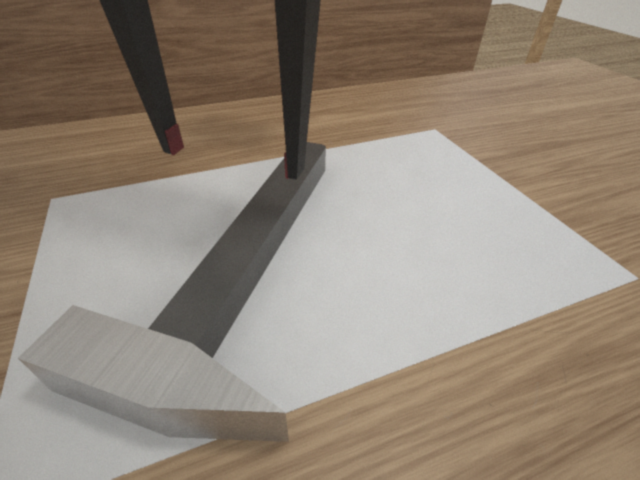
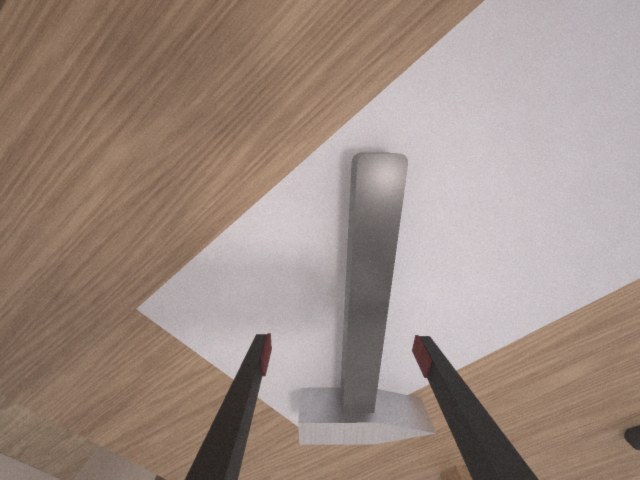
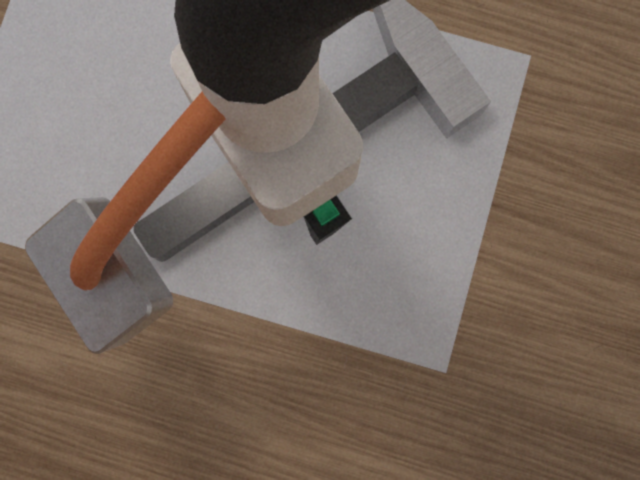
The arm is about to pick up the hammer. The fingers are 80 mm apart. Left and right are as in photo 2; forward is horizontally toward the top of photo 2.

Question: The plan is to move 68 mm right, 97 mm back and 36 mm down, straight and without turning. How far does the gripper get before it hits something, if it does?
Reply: About 106 mm
